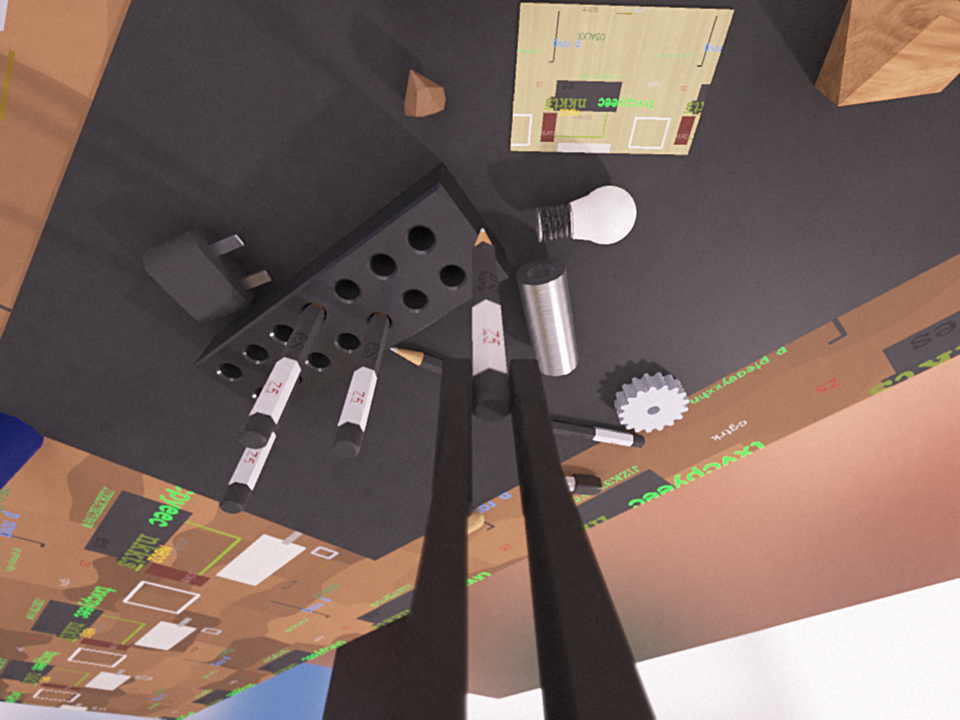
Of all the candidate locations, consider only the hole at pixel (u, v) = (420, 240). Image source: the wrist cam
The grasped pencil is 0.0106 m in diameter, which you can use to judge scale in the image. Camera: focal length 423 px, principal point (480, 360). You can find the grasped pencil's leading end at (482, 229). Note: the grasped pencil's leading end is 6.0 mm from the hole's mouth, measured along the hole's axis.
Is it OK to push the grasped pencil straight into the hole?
Not yet. Shift the grasped pencil 27.8 mm left and 10.8 mm farther from the camera. Then slide it straight in.
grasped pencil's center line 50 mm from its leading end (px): (485, 288)
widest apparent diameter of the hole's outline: 27 px
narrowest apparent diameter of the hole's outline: 24 px
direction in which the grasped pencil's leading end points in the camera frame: [-0.02, -0.66, 0.75]
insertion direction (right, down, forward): [-0.02, -0.66, 0.75]
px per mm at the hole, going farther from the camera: 2.0
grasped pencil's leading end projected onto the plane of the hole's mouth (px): (482, 224)
